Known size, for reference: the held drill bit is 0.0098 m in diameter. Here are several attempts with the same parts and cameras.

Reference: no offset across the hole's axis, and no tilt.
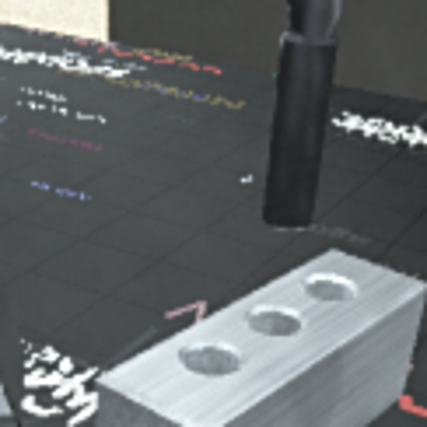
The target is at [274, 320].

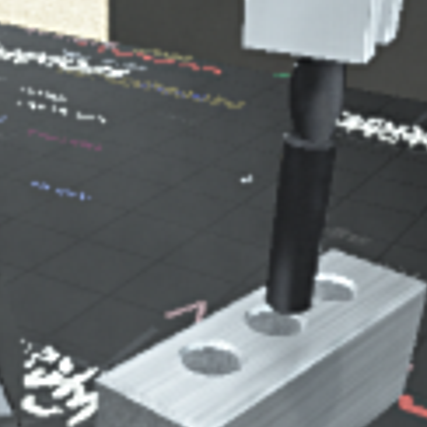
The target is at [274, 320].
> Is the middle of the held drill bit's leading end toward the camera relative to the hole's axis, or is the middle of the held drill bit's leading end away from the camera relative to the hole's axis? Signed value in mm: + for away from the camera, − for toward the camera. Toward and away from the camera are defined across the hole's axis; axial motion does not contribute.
-4
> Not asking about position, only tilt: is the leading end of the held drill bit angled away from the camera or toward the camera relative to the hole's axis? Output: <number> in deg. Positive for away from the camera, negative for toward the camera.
0
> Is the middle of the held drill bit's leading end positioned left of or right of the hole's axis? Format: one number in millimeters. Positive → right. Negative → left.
2
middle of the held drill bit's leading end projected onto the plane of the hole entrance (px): [285, 330]

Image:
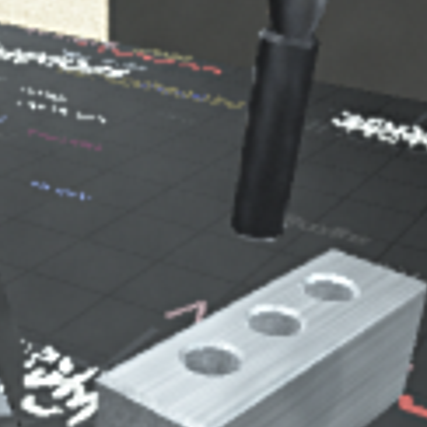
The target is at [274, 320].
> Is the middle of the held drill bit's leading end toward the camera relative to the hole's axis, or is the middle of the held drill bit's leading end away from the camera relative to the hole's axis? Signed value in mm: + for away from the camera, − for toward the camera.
-10
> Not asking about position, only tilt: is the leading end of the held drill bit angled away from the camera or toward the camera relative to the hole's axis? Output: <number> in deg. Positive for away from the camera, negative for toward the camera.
0
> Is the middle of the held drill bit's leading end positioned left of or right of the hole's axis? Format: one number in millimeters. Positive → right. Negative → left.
-6
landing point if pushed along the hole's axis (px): [245, 341]

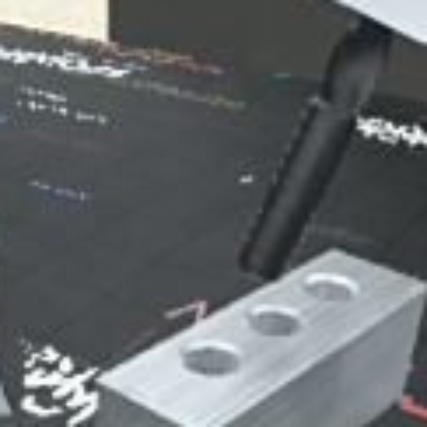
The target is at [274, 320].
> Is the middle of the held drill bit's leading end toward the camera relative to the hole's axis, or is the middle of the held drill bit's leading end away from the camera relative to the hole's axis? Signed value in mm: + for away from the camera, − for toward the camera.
-3
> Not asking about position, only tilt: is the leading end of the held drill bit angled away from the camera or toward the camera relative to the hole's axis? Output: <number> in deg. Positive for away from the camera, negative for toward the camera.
-6
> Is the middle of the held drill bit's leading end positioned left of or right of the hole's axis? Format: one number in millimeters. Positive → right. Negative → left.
-5
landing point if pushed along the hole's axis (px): [252, 323]

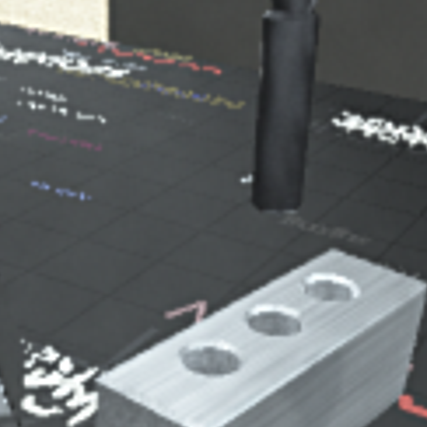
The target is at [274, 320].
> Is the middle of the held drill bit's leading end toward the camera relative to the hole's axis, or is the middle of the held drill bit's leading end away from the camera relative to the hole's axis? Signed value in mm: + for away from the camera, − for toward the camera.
1
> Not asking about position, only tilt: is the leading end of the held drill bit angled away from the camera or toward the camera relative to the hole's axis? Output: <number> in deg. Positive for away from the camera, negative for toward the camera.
-4
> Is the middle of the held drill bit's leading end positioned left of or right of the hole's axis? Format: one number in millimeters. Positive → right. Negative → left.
-2
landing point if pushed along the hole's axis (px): [263, 317]

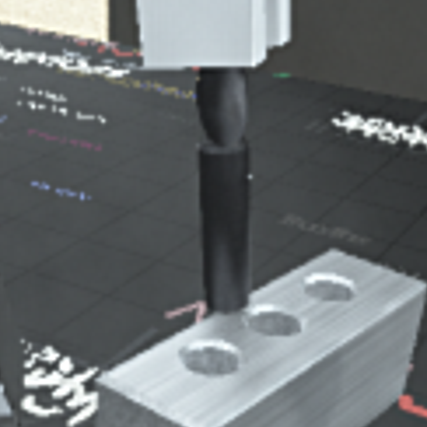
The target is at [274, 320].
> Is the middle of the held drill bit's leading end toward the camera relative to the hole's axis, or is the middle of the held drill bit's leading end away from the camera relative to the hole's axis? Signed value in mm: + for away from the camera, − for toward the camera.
2
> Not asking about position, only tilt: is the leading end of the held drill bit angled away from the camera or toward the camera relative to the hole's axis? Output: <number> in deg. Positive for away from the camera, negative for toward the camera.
-1
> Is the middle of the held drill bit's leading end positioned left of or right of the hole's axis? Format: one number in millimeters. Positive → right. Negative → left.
-10
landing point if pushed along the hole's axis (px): [227, 310]

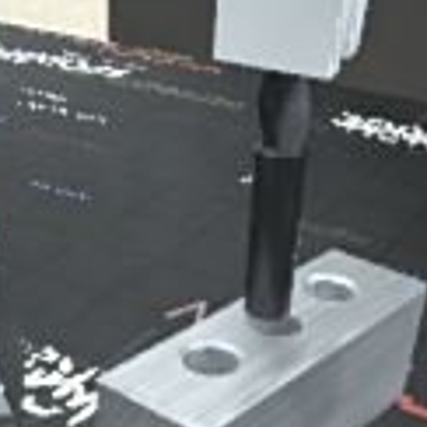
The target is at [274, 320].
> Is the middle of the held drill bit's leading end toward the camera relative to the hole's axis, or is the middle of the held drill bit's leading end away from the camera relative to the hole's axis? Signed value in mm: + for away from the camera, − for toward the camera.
-1
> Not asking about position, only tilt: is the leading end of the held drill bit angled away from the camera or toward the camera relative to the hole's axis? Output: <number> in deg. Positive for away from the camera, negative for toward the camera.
-1
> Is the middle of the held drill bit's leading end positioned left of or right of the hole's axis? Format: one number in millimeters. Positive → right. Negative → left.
-2
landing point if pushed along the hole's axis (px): [265, 322]

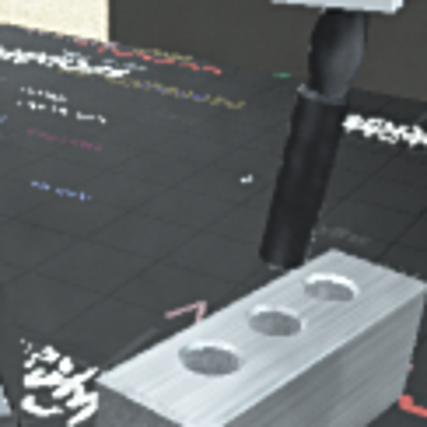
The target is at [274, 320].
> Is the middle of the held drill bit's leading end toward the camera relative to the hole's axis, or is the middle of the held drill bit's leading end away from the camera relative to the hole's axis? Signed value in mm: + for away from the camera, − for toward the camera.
3
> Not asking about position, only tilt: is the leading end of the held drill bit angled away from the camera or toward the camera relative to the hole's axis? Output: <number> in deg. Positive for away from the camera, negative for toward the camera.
1
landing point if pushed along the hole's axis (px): [275, 313]
